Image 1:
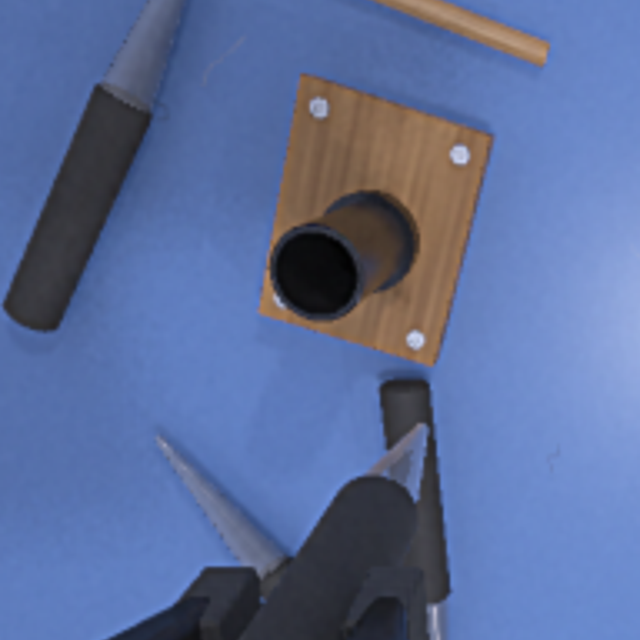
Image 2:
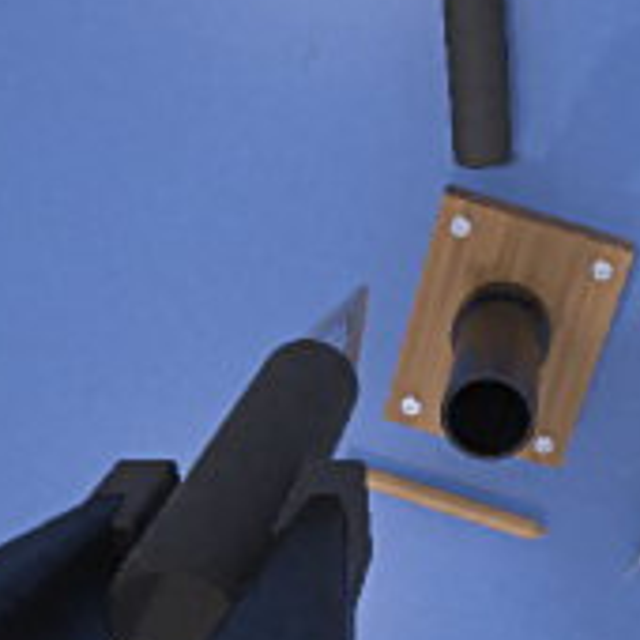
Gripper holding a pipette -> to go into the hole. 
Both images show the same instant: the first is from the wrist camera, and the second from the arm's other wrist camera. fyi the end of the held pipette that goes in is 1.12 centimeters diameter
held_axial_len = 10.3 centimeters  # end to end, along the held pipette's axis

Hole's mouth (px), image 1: [316, 274]
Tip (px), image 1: [422, 428]
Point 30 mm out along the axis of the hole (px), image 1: [269, 303]
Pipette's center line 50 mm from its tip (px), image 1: [368, 529]
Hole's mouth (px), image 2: [488, 417]
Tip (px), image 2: [363, 290]
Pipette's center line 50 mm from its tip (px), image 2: [301, 401]
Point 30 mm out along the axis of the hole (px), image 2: [477, 489]
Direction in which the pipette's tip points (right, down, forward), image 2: [0.00, -0.41, 0.91]
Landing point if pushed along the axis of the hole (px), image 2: [372, 274]
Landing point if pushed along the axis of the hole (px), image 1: [430, 414]
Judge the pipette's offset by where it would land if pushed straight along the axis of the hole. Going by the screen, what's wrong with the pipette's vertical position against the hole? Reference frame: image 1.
It's low
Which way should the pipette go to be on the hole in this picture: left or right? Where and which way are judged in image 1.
left
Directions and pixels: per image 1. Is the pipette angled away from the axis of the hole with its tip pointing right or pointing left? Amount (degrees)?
0 deg
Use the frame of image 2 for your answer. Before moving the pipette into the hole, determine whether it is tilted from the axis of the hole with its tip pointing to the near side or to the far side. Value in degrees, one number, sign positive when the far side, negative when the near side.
0
